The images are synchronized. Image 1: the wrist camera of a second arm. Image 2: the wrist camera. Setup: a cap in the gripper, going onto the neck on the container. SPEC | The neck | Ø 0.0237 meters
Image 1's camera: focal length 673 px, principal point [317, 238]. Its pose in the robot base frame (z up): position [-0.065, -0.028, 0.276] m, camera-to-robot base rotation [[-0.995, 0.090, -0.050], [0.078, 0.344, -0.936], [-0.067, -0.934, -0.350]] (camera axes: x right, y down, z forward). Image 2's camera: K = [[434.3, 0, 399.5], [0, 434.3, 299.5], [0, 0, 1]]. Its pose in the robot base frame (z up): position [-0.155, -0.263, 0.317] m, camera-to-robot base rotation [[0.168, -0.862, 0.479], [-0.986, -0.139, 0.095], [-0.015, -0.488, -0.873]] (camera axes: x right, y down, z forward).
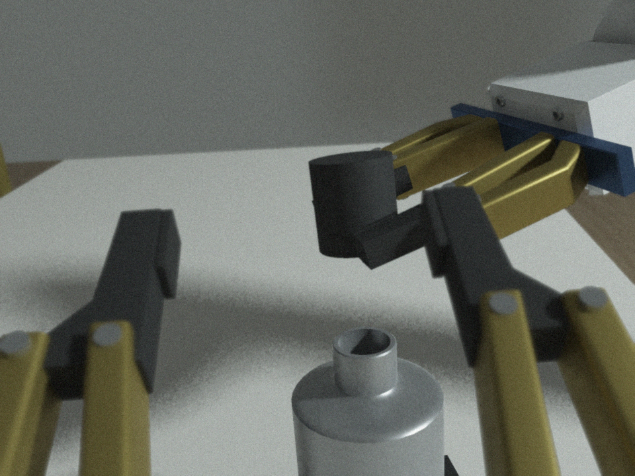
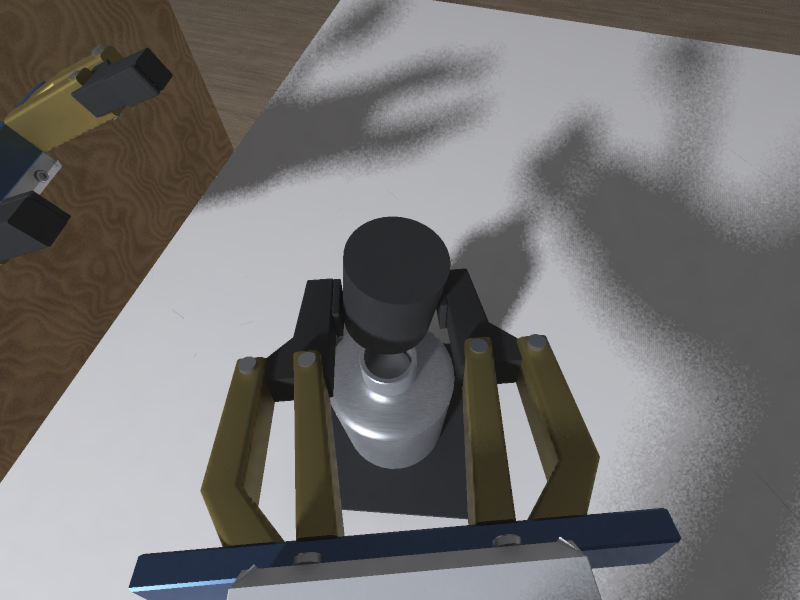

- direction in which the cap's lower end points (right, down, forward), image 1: [0.12, 0.96, 0.24]
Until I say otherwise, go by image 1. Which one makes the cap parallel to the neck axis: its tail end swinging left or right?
right
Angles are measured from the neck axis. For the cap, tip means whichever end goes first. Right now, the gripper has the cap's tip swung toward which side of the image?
Right
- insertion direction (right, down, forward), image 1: [0.07, 0.93, 0.35]
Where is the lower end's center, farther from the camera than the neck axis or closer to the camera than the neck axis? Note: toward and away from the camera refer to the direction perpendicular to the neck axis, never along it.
farther
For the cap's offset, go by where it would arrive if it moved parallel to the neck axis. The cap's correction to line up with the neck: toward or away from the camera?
Toward
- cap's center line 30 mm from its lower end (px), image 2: [396, 261]
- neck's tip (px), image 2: [388, 355]
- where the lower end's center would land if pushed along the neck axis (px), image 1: [364, 339]
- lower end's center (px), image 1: [359, 246]
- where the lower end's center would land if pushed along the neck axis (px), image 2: [390, 356]
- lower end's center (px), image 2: [387, 314]
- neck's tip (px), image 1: [364, 341]
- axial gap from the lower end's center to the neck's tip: 37.0 mm
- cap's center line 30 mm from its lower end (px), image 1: [350, 162]
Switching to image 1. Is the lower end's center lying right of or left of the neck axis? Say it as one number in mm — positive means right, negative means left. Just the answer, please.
+0.1
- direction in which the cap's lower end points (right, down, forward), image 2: [-0.11, 0.50, 0.86]
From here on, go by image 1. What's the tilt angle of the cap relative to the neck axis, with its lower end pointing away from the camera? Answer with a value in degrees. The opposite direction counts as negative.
-7
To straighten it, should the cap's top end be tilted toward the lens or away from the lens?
Toward the lens, 7 degrees.
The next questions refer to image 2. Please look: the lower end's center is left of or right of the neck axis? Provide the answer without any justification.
right
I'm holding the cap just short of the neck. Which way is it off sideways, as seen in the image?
Right.
